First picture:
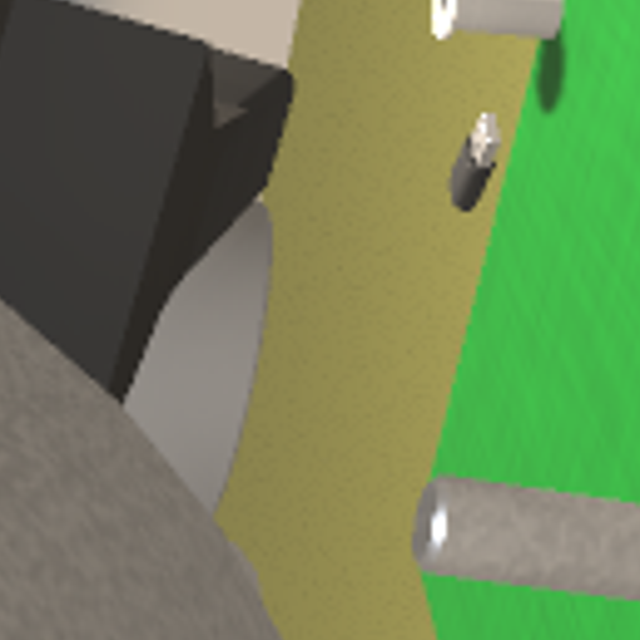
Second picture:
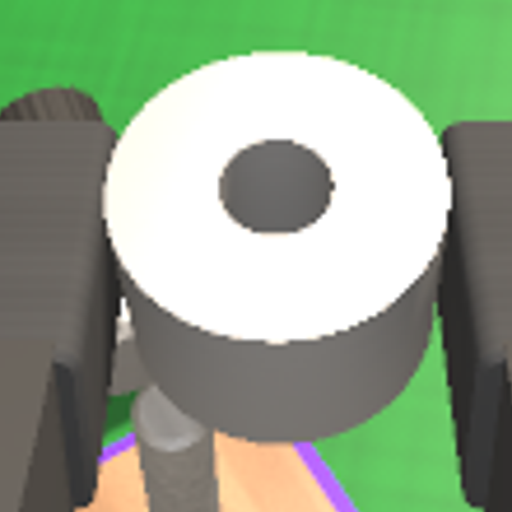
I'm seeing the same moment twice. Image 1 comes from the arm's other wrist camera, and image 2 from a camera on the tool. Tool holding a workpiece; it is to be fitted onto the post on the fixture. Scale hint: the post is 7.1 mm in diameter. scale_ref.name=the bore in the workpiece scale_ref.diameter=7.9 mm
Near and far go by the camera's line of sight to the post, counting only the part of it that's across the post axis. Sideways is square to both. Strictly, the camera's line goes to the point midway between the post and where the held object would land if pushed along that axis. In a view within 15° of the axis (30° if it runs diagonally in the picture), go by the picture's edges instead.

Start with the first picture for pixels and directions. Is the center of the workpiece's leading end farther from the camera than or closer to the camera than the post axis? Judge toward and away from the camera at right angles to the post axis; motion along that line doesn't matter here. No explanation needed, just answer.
closer
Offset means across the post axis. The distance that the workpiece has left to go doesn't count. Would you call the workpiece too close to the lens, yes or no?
Yes
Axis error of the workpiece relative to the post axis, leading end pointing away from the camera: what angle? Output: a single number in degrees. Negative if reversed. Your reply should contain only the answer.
0.8
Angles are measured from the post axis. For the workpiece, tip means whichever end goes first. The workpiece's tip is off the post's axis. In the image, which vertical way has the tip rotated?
Up
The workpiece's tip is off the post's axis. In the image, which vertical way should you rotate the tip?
Down
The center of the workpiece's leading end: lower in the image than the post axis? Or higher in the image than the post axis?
higher
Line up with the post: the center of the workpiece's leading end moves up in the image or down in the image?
down
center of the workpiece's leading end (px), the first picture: [231, 363]
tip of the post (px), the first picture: [424, 521]
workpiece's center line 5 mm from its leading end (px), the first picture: [162, 354]
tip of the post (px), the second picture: [171, 409]
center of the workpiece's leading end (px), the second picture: [282, 303]
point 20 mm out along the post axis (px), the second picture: [155, 290]
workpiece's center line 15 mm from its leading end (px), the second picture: [276, 197]
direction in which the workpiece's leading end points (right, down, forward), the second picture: [0.03, 0.61, 0.80]
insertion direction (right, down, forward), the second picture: [0.00, 0.63, 0.78]
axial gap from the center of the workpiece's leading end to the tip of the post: 1.77 cm
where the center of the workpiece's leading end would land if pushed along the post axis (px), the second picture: [282, 407]
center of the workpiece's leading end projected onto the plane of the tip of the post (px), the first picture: [458, 400]
